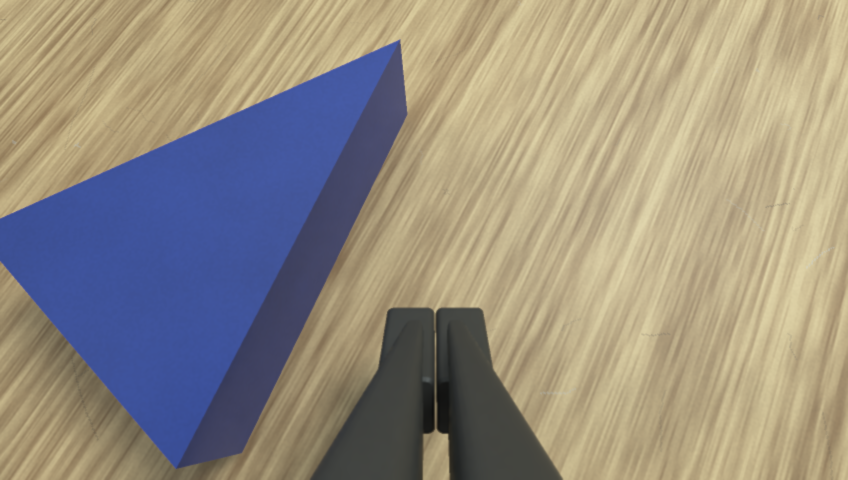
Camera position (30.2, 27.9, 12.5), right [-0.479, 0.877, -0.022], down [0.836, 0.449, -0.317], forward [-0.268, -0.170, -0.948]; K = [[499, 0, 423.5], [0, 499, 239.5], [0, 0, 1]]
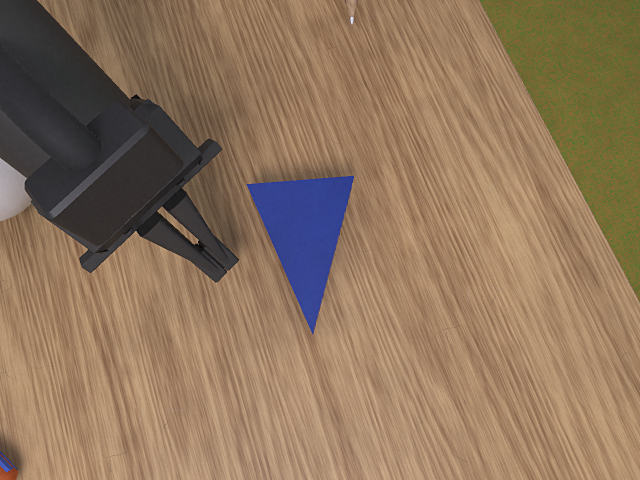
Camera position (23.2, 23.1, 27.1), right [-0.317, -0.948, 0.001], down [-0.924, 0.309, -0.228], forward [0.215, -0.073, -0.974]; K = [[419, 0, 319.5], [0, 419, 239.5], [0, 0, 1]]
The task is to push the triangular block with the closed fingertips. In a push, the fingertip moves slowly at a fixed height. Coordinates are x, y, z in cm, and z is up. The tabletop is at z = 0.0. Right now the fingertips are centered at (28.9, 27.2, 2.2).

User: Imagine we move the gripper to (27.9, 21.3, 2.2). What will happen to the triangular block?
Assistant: It slides, and turns counterclockwise by about 25° (seen from above).

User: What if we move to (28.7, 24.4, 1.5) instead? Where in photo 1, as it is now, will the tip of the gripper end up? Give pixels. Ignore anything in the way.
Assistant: (332, 267)
